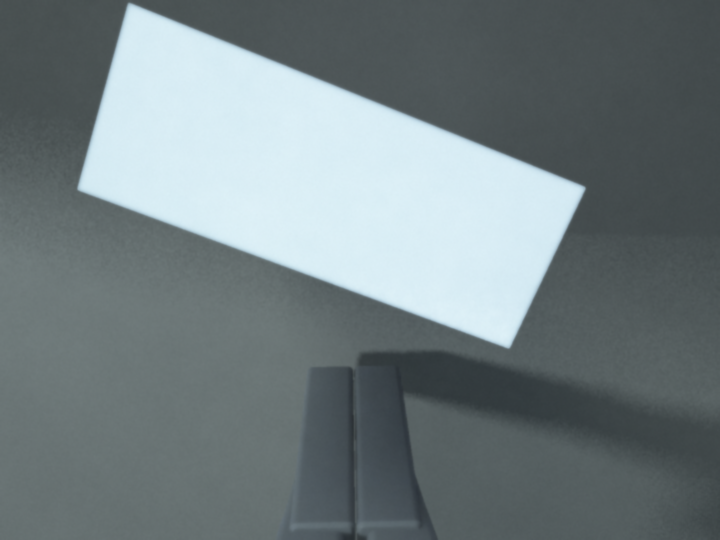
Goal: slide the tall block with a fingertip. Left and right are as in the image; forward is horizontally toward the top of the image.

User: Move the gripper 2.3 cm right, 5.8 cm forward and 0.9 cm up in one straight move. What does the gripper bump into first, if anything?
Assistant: The tall block
